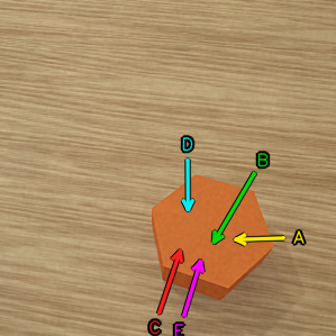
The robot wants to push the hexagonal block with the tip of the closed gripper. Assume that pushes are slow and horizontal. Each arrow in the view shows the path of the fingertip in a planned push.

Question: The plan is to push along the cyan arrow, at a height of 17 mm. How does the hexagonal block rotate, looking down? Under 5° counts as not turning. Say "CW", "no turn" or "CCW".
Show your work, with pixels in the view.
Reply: The push goes from (187, 159) to (188, 209).
In the view, it goes mostly down.
The center of mass is at (208, 236).
The push's line passes left of the center of mass.
Pushing down, left of the center of mass, turns it counterclockwise.
Answer: CCW
